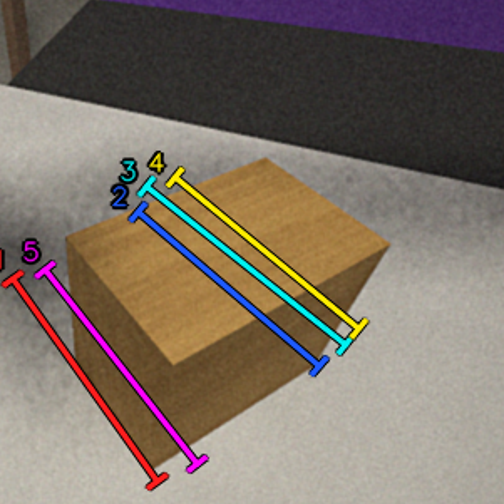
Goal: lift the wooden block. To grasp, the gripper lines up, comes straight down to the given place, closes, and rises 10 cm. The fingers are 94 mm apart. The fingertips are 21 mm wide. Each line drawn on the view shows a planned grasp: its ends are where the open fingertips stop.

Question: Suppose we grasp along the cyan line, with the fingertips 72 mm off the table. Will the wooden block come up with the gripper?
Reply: Yes.
